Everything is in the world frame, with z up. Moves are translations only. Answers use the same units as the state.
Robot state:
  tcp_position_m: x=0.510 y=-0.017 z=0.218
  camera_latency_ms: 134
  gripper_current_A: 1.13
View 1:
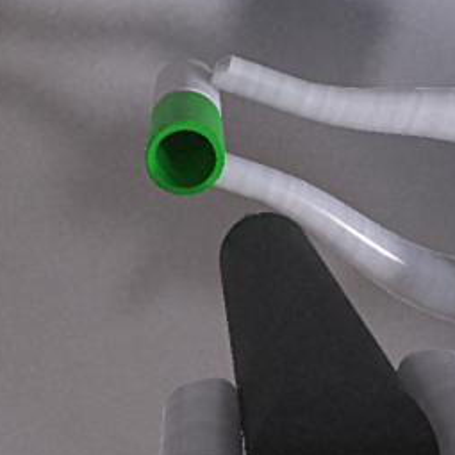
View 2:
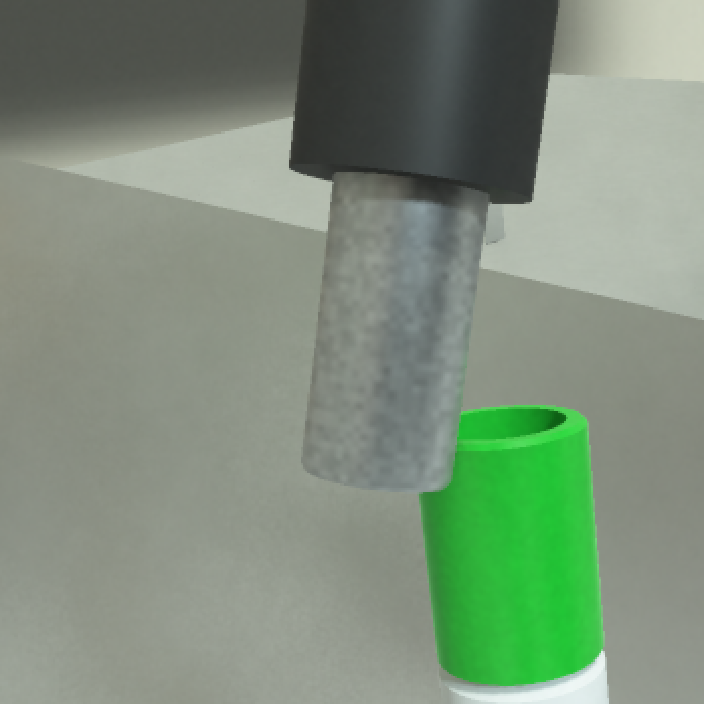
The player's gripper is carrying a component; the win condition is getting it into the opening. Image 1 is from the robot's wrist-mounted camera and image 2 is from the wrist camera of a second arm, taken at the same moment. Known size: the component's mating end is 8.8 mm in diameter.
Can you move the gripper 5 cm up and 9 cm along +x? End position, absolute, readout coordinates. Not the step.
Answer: x=0.600 y=-0.017 z=0.268
